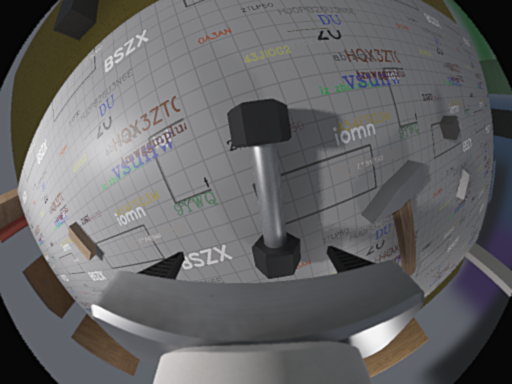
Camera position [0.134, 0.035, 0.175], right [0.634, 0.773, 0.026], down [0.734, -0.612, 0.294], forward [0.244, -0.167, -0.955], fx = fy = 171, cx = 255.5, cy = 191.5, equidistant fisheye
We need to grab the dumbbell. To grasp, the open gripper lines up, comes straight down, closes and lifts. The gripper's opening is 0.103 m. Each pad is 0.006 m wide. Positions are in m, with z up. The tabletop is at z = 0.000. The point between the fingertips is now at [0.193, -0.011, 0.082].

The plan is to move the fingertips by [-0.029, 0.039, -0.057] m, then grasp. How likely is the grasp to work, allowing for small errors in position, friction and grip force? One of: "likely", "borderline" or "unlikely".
borderline

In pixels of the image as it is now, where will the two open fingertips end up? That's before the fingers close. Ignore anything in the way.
[209, 173] and [320, 170]
